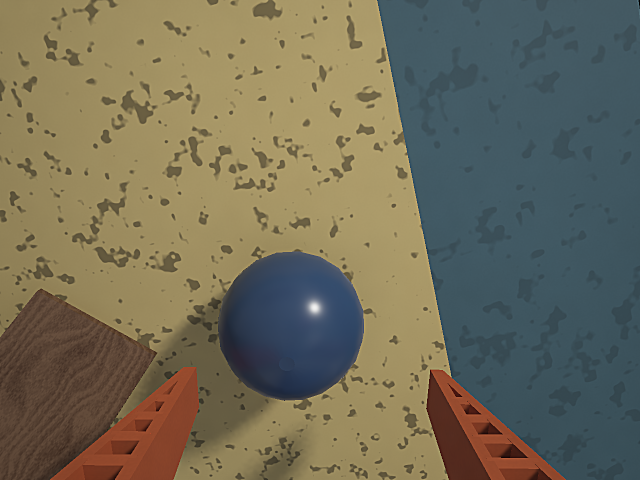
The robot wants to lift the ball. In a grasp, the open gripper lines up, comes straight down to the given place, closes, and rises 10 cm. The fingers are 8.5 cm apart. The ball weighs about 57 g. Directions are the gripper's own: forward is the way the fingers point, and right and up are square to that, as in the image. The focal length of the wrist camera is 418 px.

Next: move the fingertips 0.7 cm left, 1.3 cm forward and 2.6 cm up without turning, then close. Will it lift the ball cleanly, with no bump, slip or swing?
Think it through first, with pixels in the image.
Open fingertips: (185, 307) and (408, 310)
Their height above the table: 3.1 cm
Way in: clear.
The fingers overlap it by 2.5 cm from their tips.
Width at the pads: 5.5 cm
Once gripped, the pads press on it about 10° from head-on.
Weight: about 57 g
Center of mass: (291, 323), 0.8 cm horizontally from the middle of where it's gripped
The pads can hold that.
Answer: Yes

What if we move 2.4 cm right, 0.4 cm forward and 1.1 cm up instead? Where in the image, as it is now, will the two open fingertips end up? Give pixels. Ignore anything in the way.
(264, 355) and (493, 357)

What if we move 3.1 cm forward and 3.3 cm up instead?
(213, 273) and (416, 276)
